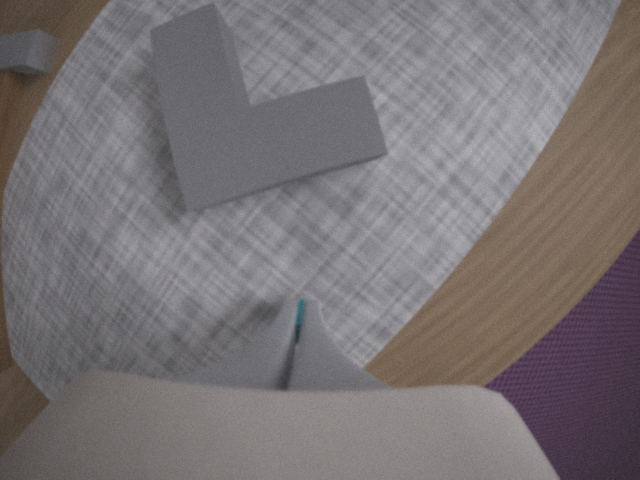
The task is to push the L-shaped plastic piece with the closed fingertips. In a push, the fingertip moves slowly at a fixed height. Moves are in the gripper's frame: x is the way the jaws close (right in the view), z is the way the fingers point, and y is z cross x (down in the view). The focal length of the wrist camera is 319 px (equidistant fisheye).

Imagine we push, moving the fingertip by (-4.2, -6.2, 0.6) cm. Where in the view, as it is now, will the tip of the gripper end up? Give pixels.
(198, 162)

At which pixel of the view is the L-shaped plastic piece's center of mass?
(245, 115)

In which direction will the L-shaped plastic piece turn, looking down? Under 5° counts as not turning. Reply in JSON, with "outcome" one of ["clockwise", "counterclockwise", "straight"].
{"outcome": "clockwise"}

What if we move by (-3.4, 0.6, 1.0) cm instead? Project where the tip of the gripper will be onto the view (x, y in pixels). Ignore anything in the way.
(232, 308)

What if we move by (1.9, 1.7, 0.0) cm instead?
(347, 343)
